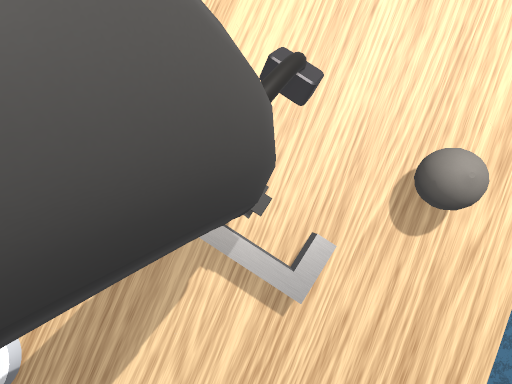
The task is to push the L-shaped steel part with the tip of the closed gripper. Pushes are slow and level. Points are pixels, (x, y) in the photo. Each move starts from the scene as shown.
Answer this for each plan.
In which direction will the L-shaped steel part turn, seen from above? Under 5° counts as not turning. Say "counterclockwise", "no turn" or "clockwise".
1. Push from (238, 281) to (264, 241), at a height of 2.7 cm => clockwise
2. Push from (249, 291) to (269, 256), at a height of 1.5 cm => no turn
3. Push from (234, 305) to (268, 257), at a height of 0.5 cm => no turn
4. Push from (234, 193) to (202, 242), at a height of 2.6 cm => counterclockwise
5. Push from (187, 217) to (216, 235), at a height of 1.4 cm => no turn
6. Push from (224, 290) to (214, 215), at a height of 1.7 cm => clockwise
